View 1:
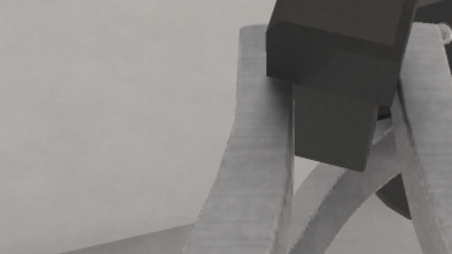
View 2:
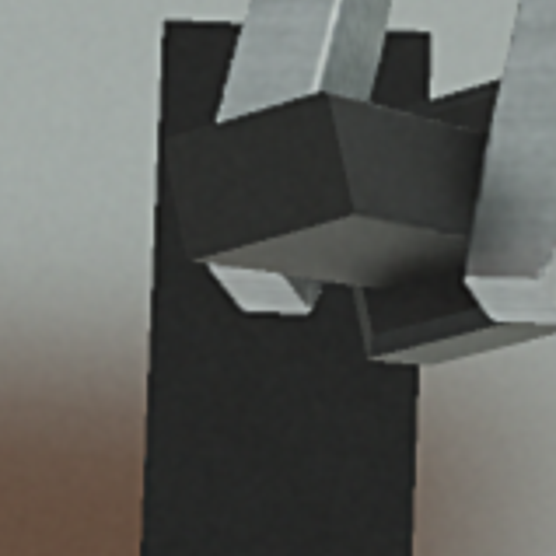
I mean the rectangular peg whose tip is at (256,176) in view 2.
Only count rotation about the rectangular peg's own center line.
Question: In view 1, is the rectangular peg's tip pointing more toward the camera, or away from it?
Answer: away

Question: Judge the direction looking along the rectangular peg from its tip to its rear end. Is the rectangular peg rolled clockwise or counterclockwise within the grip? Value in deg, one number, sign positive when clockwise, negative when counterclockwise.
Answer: -15.7

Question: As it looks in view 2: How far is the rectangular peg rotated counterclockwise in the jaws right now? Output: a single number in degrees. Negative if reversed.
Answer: +15.7
